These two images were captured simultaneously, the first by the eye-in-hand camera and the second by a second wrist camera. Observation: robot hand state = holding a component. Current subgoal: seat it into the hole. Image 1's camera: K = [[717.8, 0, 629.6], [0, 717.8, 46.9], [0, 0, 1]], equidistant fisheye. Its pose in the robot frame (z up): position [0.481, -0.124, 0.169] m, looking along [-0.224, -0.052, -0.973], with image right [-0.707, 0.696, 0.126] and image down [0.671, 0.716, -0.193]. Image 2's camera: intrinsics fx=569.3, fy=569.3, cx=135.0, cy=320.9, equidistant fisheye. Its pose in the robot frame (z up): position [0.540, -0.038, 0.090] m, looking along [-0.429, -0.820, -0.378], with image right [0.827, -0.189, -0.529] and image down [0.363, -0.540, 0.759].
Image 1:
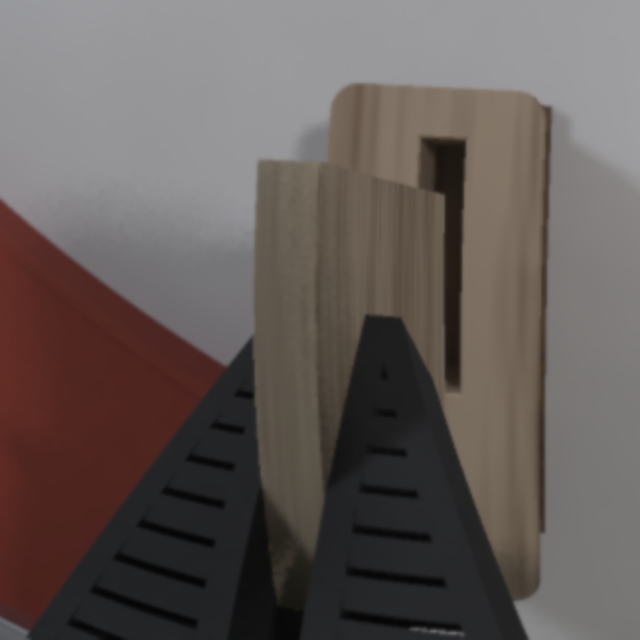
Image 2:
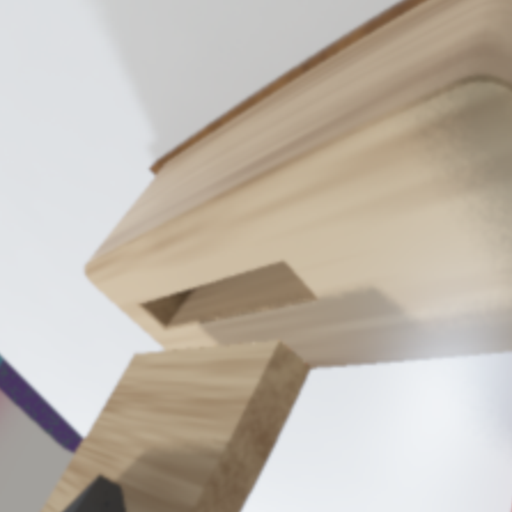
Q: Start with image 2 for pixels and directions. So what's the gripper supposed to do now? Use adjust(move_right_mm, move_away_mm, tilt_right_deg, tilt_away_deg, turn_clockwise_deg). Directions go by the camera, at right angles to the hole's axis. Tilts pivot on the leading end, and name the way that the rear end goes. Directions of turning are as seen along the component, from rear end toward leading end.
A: adjust(-4.3, 8.1, -3, -5, 2)
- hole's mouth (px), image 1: (438, 268)
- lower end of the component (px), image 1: (424, 332)
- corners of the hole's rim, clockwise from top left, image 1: (420, 137), (466, 140), (461, 394), (415, 391)
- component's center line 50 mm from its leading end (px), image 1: (301, 395)
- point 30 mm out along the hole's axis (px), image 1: (409, 291)
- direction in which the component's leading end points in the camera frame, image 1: [-0.04, 0.25, 0.97]
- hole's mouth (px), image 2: (213, 302)
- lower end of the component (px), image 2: (207, 358)
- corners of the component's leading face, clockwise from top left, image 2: (134, 352), (279, 339), (312, 367), (160, 370)
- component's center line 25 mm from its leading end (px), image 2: (132, 492)
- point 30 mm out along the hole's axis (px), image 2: (128, 434)
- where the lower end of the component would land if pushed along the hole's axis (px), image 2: (244, 296)
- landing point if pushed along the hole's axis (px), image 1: (435, 317)
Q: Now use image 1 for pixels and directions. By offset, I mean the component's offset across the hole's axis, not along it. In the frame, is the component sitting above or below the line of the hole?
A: Below
